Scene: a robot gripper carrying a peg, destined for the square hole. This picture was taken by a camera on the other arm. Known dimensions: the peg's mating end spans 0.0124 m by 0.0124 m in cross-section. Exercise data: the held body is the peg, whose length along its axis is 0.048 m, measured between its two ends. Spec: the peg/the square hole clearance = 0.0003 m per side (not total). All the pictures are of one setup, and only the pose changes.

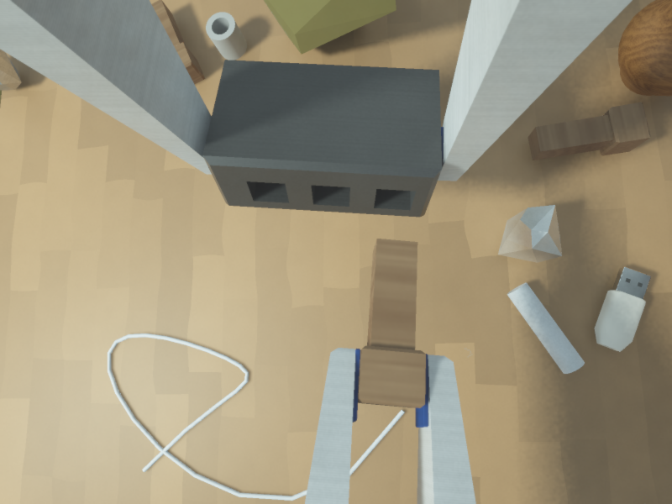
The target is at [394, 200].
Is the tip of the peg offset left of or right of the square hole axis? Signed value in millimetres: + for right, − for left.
0.4
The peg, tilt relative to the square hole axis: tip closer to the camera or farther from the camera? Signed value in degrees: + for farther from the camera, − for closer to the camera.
-3
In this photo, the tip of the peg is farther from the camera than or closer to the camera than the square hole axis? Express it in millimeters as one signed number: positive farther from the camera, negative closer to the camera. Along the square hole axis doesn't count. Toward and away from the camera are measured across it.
-3.1
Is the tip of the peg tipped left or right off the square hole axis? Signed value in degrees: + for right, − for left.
1
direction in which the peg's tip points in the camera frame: [0.09, -0.94, 0.34]
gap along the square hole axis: 19.0 mm

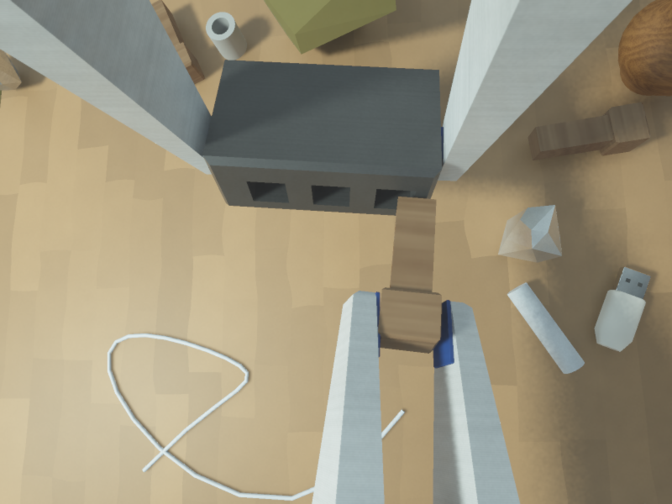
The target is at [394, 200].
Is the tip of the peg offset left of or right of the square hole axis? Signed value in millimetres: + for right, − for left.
7.2
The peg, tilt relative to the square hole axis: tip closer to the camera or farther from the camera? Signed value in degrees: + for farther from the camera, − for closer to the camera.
1
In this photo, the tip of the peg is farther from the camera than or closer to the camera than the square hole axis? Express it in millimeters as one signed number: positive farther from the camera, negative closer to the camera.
2.3
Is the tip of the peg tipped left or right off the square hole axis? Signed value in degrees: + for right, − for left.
3
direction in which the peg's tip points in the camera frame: [0.13, -0.91, 0.39]
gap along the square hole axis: 1.6 mm

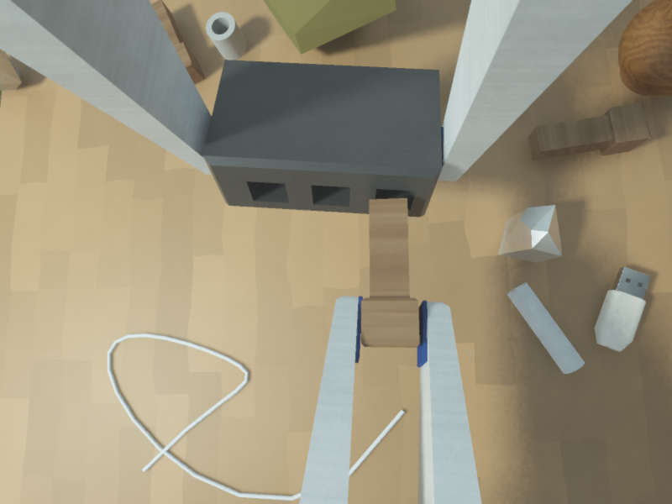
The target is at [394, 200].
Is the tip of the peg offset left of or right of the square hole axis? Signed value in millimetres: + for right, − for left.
-1.8
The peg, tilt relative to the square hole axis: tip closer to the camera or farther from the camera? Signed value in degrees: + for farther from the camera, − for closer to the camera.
-11
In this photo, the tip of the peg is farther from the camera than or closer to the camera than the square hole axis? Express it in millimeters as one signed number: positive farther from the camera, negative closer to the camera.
0.6
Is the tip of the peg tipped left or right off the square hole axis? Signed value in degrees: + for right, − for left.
-2
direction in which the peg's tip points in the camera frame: [0.01, -0.98, 0.21]
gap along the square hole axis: 1.6 mm

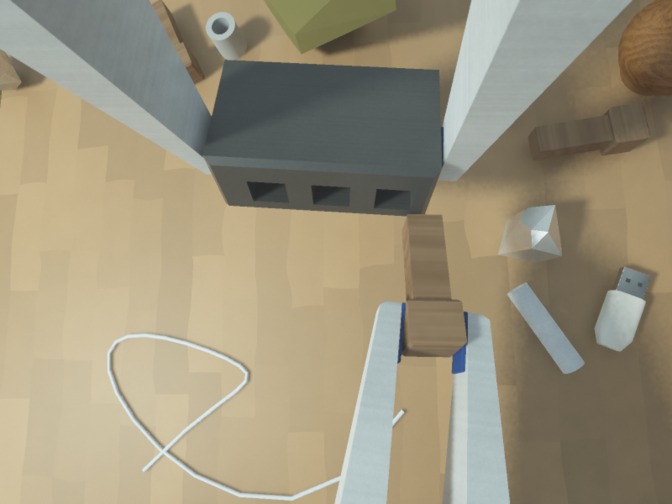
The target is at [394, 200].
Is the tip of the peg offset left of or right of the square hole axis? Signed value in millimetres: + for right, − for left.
9.6
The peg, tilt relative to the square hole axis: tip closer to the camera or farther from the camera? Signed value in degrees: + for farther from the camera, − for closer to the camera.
3
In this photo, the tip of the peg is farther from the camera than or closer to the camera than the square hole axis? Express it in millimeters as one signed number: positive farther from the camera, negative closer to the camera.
15.6
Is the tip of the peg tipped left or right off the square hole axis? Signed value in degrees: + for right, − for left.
-4
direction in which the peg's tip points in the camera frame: [0.01, -0.90, 0.44]
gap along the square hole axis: 0.9 mm

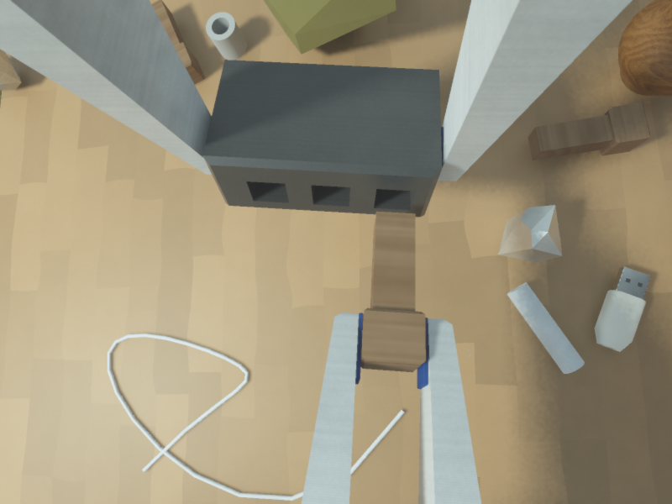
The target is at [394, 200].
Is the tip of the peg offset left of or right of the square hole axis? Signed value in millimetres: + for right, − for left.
0.0
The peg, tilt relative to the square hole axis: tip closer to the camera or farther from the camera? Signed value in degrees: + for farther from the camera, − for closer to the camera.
0
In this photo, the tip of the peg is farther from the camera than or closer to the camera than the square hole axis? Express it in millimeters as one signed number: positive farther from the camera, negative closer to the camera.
0.0
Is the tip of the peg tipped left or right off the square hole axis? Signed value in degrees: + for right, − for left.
0
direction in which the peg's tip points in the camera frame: [0.07, -0.92, 0.39]
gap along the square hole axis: 8.2 mm

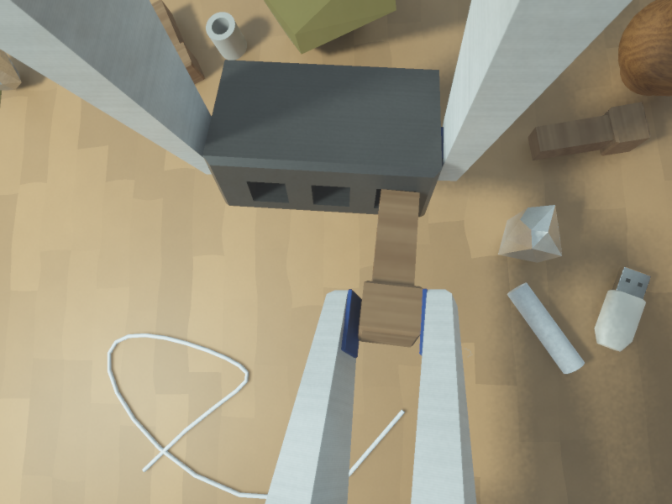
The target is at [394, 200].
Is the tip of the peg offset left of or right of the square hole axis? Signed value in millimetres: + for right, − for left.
1.5
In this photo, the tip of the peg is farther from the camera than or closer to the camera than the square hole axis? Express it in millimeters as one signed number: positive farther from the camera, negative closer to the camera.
-0.5
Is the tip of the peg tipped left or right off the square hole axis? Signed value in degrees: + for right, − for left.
3
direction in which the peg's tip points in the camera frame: [0.12, -0.91, 0.39]
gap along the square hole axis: 0.5 mm

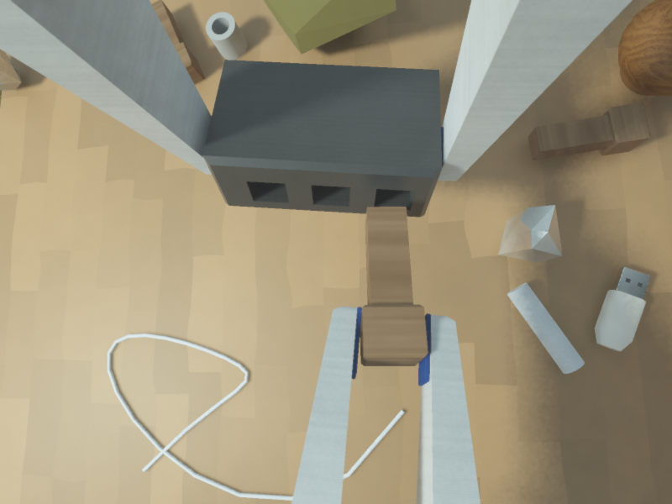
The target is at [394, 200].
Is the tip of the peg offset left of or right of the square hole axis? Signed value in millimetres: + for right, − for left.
-3.0
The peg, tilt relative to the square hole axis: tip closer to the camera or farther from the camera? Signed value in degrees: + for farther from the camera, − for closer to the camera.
0
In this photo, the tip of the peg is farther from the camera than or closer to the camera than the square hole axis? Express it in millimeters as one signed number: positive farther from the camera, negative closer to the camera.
-2.1
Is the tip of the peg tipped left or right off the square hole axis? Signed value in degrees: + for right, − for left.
-4
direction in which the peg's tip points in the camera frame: [0.00, -0.92, 0.39]
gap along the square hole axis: 7.3 mm

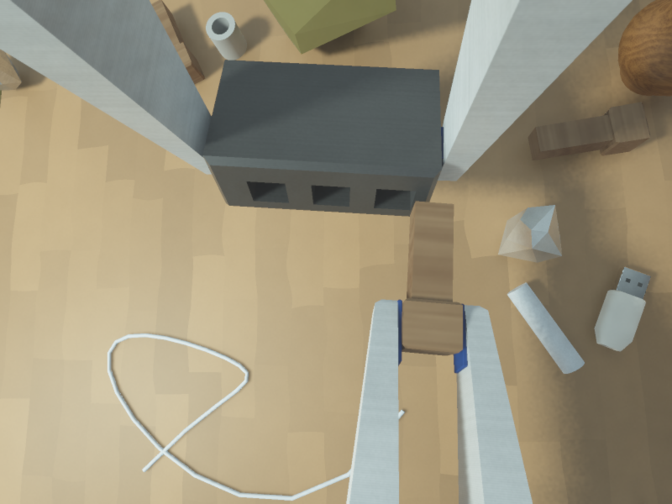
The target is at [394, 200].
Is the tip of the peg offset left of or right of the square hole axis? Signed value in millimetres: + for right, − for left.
12.4
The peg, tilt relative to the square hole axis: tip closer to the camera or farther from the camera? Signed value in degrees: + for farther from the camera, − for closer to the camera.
-6
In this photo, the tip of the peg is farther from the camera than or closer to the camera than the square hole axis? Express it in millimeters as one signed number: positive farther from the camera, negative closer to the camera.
3.0
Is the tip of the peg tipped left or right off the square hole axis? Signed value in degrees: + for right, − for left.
2
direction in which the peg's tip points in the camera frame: [0.09, -0.96, 0.28]
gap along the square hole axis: 2.3 mm
